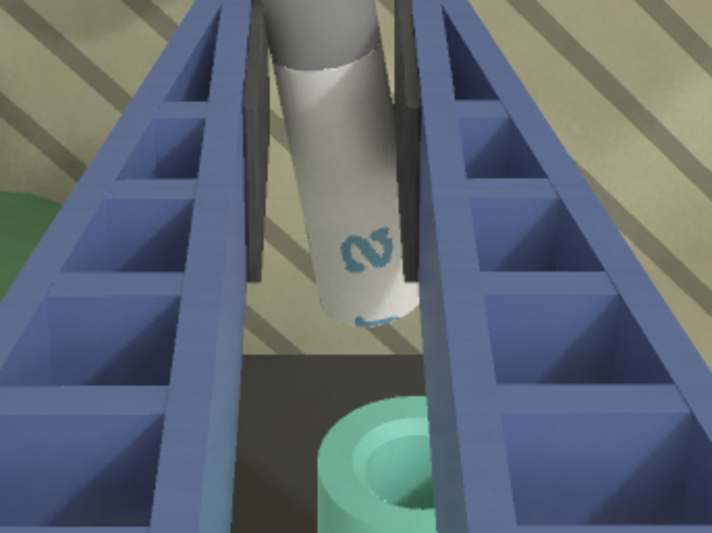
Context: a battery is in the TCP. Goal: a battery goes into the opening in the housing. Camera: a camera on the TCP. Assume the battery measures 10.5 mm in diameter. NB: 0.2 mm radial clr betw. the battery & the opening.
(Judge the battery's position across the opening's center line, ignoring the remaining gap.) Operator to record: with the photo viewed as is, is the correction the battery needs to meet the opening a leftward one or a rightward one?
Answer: Rightward
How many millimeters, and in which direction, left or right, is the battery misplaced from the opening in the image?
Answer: 5 mm, left
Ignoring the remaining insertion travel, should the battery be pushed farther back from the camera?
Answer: No.
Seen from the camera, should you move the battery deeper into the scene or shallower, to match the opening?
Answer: Shallower
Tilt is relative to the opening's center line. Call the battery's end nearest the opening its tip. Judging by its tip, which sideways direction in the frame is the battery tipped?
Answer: Right
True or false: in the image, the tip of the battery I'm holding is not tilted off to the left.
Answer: True
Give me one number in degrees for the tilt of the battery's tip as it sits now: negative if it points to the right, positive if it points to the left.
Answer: -9°
